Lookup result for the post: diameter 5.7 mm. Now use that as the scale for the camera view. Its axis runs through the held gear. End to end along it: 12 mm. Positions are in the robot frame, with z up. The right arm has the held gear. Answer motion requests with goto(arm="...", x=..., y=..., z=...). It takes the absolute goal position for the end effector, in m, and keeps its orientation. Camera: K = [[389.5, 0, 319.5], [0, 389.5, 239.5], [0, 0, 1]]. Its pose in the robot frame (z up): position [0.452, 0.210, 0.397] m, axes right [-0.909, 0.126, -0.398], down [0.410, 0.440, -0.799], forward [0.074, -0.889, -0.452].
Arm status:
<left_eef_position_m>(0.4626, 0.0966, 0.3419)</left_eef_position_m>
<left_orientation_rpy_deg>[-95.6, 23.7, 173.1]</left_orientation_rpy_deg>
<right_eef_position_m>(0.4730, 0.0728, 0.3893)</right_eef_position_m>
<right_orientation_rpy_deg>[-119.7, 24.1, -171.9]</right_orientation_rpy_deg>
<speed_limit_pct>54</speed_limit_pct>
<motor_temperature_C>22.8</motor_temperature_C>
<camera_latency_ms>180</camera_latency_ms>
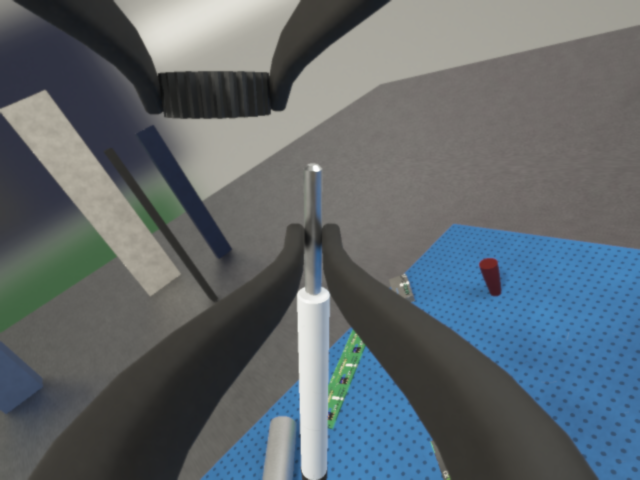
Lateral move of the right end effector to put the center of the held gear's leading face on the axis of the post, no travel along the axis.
goto(arm="right", x=0.4471, y=0.0911, z=0.3784)

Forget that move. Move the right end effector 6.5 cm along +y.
goto(arm="right", x=0.4730, y=0.1378, z=0.3893)

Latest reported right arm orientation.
[-119.7, 24.1, -171.9]
